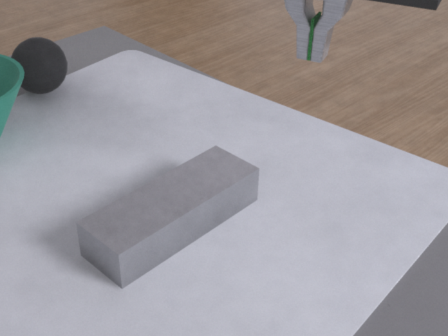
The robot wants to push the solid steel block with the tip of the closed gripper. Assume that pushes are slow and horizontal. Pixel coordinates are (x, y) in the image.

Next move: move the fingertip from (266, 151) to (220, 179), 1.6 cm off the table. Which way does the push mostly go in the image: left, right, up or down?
left

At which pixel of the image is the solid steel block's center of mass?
(173, 210)

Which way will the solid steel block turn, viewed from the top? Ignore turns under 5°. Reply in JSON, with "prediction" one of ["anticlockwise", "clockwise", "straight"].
{"prediction": "straight"}
